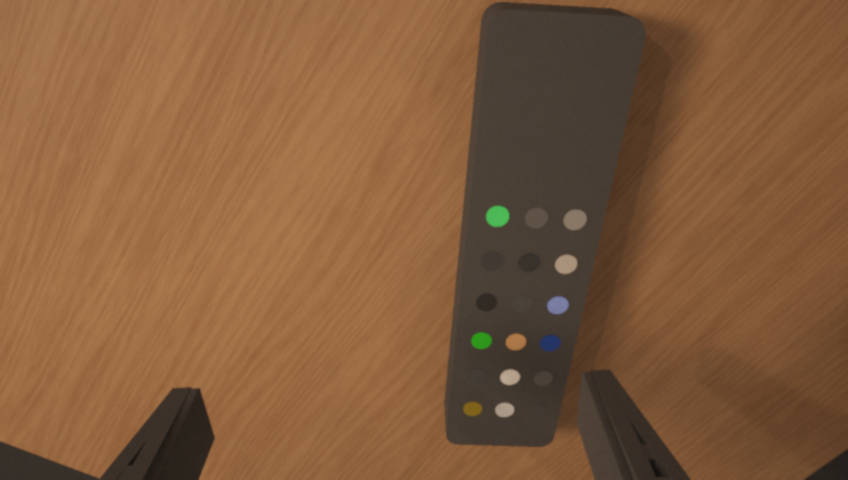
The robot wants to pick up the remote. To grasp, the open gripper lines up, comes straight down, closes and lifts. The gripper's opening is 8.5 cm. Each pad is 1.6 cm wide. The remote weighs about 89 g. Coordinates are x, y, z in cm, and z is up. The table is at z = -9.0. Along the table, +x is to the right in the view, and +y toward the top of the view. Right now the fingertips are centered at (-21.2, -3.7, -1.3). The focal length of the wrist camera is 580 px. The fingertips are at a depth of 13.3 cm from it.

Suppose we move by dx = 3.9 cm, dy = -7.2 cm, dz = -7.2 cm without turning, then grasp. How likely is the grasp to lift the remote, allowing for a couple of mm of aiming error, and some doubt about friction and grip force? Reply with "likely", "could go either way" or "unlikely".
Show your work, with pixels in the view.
Open fingertips: (396, 410) and (609, 401)
Their height above the table: 0.5 cm
Way in: clear.
The fingers overlap it by 1.2 cm from their tips.
Width at the pads: 4.2 cm
Once gripped, the pads press on it head-on.
Weight: about 89 g
Center of mass: (523, 259), 6.9 cm horizontally from the middle of where it's gripped
The pads can hold that.
Answer: likely
